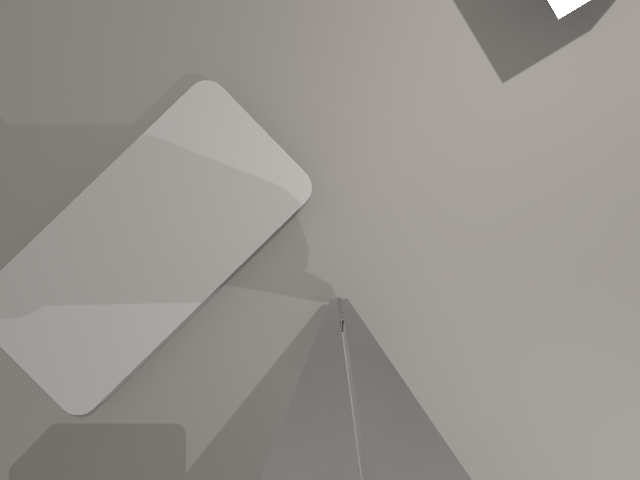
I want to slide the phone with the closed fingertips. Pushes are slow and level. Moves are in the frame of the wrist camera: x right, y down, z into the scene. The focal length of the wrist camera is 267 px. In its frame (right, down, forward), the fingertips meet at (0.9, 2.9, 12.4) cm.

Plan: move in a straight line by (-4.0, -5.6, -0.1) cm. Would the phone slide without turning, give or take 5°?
No
